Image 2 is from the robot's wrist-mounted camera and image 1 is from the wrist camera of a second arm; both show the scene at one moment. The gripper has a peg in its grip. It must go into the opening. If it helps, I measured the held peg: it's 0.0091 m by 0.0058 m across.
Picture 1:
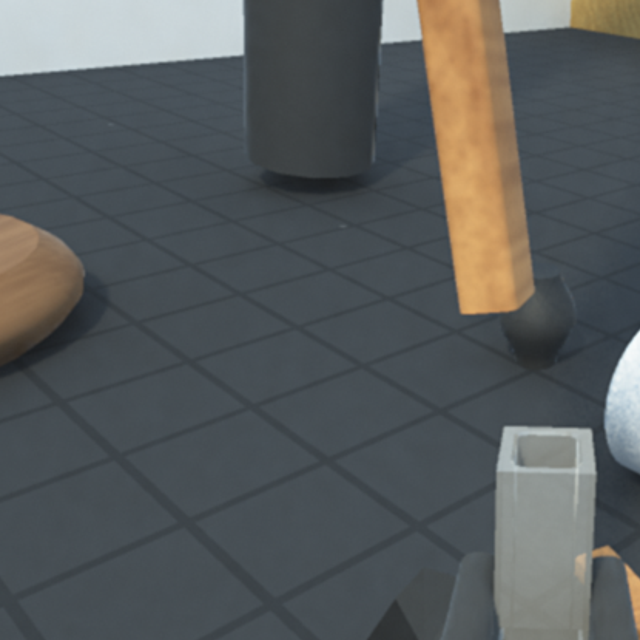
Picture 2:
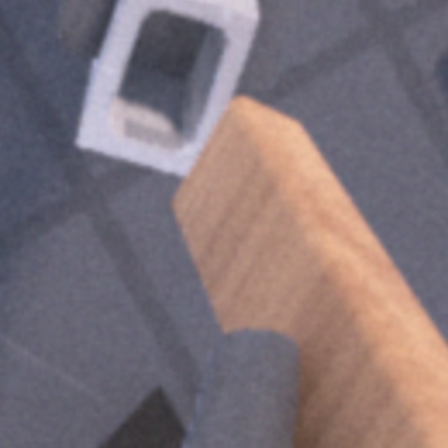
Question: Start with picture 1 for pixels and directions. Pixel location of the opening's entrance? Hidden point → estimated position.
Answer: (547, 448)
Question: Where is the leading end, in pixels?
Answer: (498, 301)
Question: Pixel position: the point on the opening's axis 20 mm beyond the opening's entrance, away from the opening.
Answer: (553, 256)
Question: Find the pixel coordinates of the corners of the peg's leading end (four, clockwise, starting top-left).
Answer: (457, 314), (483, 293), (536, 289), (515, 310)
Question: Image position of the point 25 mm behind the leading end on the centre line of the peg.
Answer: (464, 41)
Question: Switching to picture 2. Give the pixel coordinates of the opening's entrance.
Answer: (167, 81)
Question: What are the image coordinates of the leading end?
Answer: (238, 169)
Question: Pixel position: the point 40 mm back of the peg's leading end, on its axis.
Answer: (373, 424)
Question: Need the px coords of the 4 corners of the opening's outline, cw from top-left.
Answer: (146, 5), (231, 31), (189, 156), (103, 131)
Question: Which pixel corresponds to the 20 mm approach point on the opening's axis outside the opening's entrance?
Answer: (164, 155)
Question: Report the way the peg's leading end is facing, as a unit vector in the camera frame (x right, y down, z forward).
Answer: [-0.30, -0.17, 0.94]
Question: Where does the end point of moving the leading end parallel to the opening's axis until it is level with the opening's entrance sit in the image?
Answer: (233, 112)
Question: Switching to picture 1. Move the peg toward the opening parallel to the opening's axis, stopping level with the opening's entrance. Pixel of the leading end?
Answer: (496, 444)
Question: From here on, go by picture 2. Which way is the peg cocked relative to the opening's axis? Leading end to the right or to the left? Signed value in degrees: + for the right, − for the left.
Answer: -8
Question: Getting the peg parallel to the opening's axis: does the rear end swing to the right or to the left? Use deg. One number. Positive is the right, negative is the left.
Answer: -8
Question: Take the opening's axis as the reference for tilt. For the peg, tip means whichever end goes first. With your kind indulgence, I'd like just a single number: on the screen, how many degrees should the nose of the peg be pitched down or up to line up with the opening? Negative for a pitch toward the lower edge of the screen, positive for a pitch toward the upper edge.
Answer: -2°
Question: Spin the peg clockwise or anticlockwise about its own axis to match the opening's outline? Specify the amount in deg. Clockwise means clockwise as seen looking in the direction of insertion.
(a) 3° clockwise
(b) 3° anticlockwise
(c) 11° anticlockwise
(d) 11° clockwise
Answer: c
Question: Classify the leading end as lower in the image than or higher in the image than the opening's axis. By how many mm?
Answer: Lower, 2.5 mm
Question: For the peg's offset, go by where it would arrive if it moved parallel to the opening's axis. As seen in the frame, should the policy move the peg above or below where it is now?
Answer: Above
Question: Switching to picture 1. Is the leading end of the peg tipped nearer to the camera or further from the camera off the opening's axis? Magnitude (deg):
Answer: 0°
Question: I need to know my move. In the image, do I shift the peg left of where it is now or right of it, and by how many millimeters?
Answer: Right of it, 5.3 mm
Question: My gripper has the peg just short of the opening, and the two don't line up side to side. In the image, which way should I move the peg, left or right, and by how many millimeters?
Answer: Right, 5.3 mm
